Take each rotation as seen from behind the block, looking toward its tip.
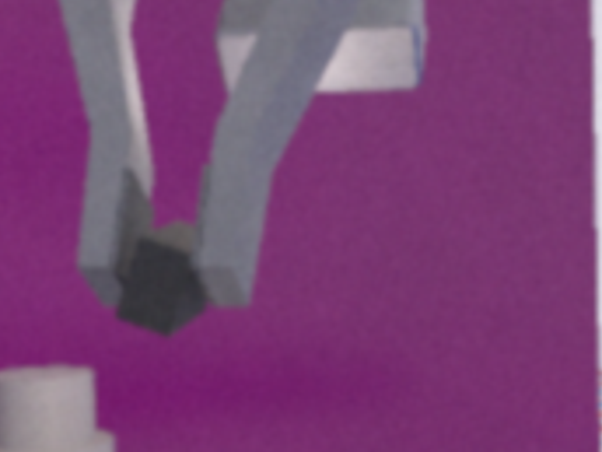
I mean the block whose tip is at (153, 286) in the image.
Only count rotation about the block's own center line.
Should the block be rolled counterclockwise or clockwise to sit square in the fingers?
clockwise
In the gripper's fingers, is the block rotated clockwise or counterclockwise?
counterclockwise
